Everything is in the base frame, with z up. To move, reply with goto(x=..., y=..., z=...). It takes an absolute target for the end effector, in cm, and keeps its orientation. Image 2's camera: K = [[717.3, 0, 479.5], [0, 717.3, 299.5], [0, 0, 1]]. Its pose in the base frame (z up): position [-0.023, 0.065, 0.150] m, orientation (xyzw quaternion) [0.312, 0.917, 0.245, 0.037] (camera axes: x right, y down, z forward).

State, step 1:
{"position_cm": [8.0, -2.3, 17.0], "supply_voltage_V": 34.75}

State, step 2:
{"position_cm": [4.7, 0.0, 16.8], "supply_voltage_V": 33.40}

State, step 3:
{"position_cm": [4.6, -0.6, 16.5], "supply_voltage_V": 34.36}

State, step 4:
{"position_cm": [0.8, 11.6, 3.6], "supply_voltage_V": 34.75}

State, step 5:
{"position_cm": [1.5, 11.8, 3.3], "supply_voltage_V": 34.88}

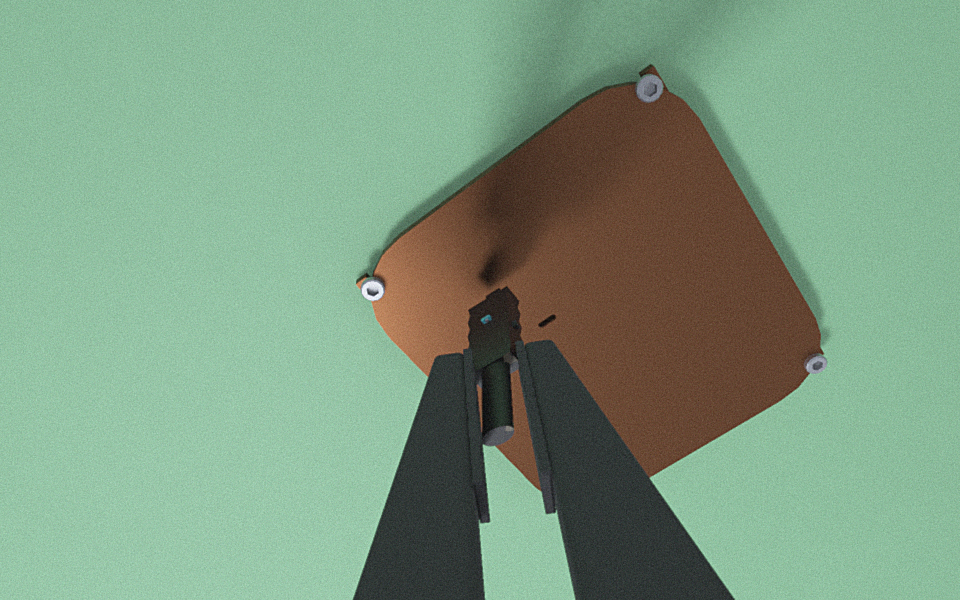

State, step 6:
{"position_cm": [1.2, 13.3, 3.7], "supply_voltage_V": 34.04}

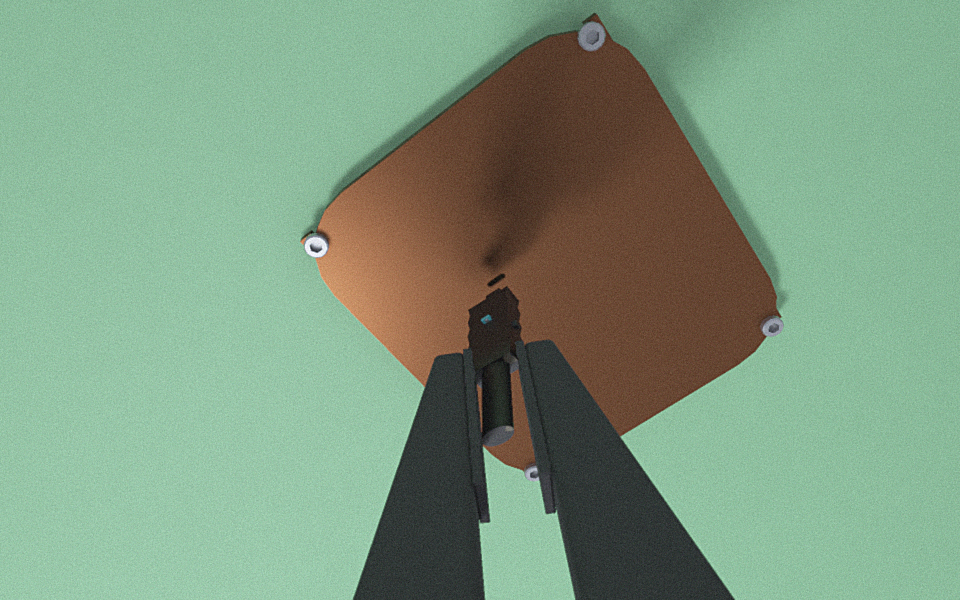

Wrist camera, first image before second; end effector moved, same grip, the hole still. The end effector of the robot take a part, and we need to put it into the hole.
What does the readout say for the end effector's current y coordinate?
13.3
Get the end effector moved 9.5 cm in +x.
goto(x=10.7, y=13.3, z=3.7)
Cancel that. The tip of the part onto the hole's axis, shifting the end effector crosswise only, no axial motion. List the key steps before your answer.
Now at [1.2, 13.3, 3.7]
Move by [-0.1, 0.1, 0.0]
x: 1.2 - 0.1 = 1.1
y: 13.3 + 0.1 = 13.4
z: 3.7 + 0.0 = 3.7
Answer: goto(x=1.1, y=13.4, z=3.7)
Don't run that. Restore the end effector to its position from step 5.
goto(x=1.5, y=11.8, z=3.3)
